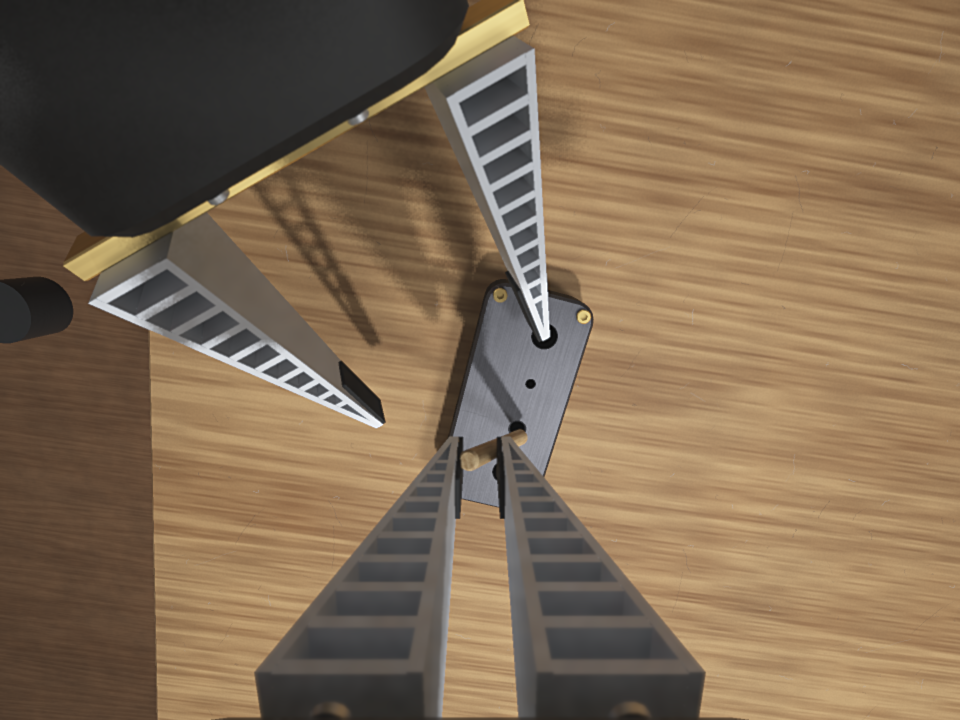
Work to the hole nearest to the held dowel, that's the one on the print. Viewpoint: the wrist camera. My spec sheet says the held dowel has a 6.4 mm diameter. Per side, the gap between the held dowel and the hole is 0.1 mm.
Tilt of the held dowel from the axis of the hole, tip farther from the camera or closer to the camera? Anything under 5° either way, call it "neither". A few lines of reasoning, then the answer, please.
Tip at x=520, y=437
50 mm back along its center line: x=482, y=454
If it were straight, that would be at x=533, y=501
The difference has a component of 47.9 px closer to the camera
At about 2.83 px/mm, that's 47.9 / 2.83 = 16.9 mm
Its rear end leans asin(16.9 / 50) = 20° that way, so its tip points farther from the camera
=> Farther

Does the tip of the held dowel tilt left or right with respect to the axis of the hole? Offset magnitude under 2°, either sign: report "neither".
Right
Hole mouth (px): x=517, y=429
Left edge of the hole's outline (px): x=509, y=430
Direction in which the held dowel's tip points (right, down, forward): [0.33, 0.04, 0.94]
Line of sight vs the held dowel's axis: 16°
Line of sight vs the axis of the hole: 23°
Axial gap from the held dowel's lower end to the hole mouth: 8.7 mm
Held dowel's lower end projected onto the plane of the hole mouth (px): x=518, y=428
